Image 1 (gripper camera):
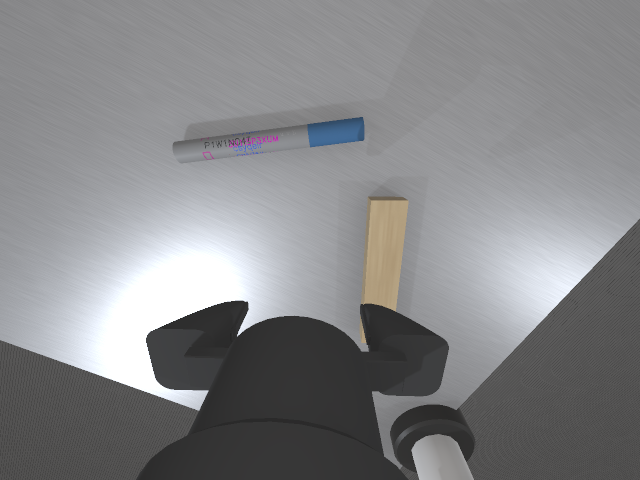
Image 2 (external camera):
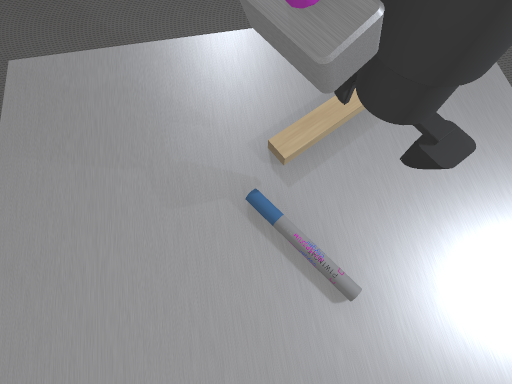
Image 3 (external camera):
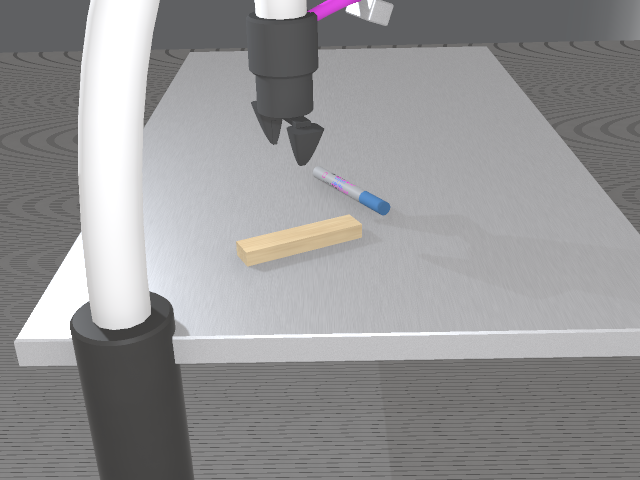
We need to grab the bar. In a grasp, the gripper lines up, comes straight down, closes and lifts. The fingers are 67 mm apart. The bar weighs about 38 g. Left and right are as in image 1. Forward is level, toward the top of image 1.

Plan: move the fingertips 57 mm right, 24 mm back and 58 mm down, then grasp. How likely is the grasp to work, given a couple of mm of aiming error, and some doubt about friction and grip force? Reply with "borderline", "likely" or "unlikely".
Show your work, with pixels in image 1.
Open fingertips: (338, 291) and (418, 293)
Their height above the table: 24 mm
Way in: clear.
Between the pads: nothing. They close 8 mm short of it.
Answer: unlikely

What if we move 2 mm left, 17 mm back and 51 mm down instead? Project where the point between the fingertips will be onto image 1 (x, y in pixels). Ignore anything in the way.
(306, 288)

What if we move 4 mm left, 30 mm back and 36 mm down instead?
(303, 313)

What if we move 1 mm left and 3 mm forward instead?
(302, 302)

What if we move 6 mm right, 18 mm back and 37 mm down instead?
(316, 299)
